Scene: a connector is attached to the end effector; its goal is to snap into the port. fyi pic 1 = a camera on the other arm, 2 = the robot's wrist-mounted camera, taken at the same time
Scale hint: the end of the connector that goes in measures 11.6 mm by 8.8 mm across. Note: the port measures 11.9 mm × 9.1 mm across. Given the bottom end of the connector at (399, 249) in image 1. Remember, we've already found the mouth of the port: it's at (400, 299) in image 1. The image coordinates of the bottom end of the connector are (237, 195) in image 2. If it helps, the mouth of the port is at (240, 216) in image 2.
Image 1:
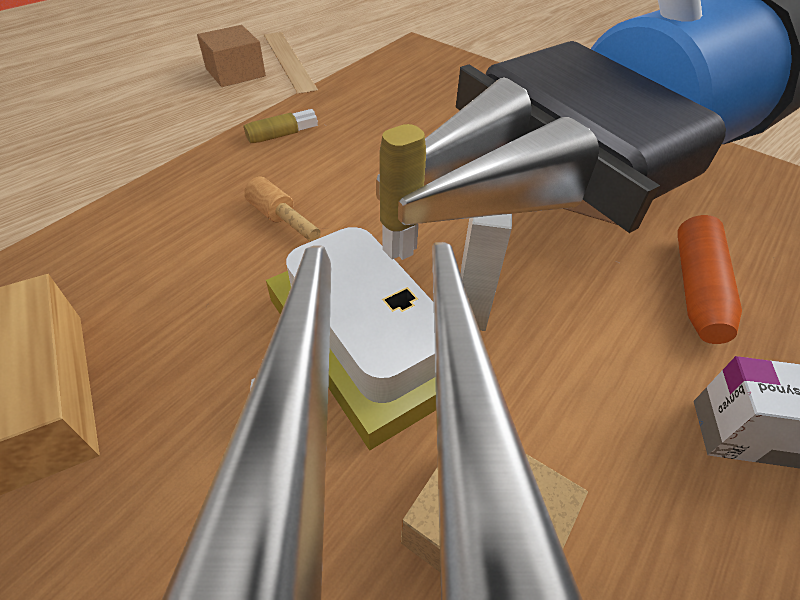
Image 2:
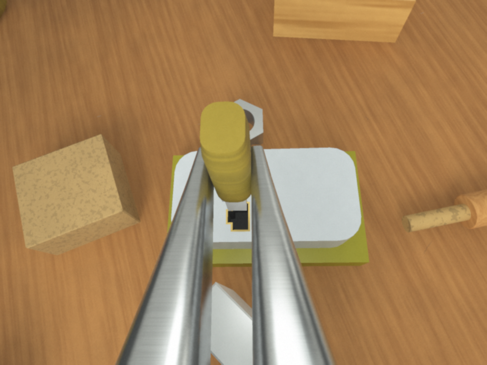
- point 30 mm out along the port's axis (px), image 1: (402, 248)
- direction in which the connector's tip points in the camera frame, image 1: [-0.02, 0.65, 0.76]
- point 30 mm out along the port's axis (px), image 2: (235, 195)
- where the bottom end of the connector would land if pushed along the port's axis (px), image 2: (242, 215)
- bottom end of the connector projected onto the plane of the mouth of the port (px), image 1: (397, 298)
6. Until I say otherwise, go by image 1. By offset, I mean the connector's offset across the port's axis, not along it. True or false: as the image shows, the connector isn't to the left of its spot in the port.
False
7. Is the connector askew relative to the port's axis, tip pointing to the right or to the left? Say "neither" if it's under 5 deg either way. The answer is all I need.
neither
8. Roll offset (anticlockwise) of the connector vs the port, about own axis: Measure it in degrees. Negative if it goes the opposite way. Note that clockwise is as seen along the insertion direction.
0
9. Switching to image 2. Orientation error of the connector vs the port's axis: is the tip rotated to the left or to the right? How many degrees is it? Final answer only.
0 deg
